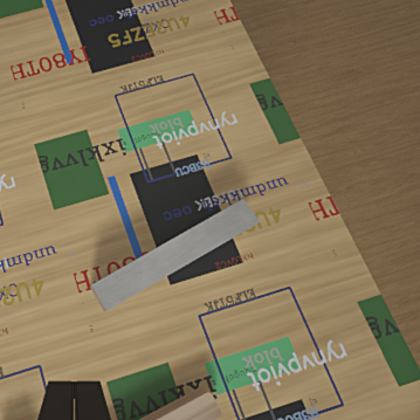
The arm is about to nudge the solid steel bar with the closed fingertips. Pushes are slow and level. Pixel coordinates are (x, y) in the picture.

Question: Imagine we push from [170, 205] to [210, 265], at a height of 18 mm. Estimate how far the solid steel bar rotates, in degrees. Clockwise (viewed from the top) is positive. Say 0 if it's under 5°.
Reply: 35
